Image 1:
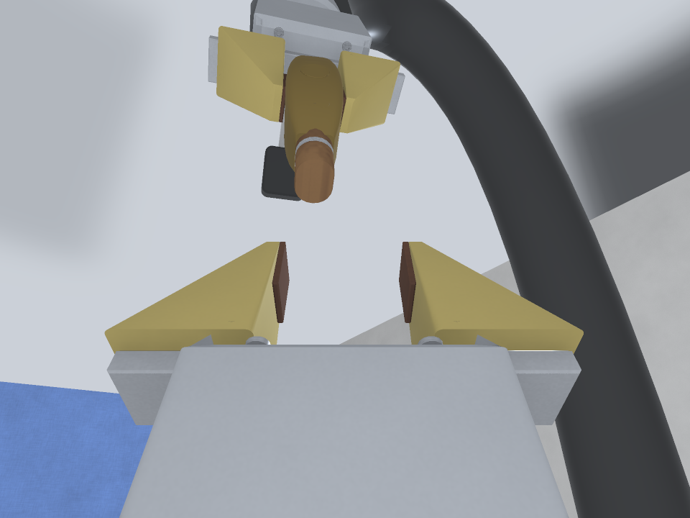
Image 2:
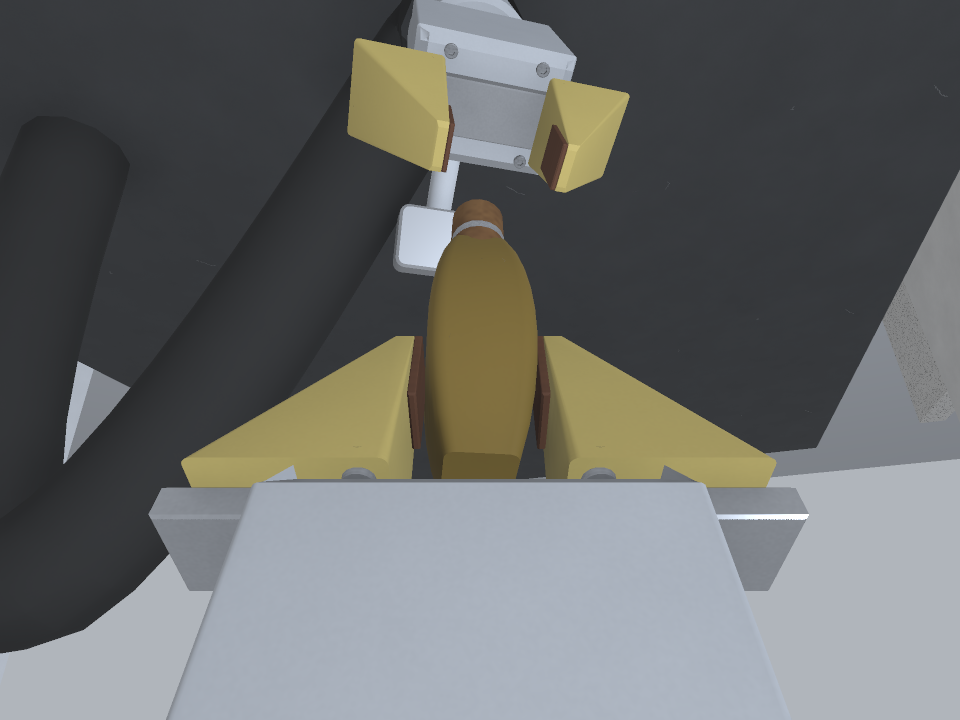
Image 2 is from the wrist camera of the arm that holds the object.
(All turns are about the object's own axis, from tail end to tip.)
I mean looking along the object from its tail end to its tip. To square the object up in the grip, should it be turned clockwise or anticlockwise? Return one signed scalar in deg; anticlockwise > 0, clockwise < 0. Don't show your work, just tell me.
5
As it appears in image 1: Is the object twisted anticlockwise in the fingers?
Yes
